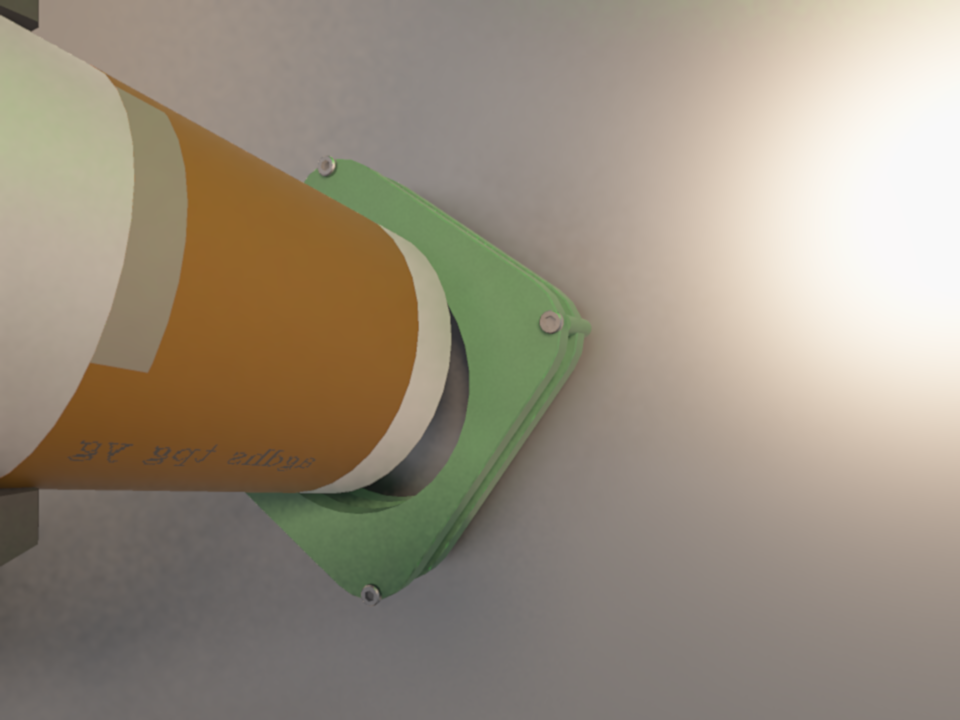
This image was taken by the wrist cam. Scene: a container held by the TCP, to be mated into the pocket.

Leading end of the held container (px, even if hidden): (345, 358)
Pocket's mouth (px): (348, 381)
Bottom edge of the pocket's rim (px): (350, 513)
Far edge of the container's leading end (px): (262, 363)
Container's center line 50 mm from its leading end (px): (147, 305)
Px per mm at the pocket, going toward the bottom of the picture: 3.9
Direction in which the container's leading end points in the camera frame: [0.52, 0.18, 0.84]
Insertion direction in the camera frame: [0.38, 0.00, 0.92]
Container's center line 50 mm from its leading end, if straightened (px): (174, 356)
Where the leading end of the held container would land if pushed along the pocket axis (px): (362, 358)
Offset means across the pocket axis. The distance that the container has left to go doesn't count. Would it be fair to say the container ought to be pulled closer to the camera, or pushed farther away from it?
pushed
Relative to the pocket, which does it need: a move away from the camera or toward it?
away
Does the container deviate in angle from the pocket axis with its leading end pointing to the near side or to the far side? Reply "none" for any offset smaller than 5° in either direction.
Near side
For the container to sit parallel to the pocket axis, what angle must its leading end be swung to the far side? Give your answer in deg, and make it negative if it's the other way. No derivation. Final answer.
9
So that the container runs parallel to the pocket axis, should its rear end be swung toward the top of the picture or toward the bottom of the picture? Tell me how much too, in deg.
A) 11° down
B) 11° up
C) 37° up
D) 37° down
A
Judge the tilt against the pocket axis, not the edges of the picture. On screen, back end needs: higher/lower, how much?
Lower, 11°
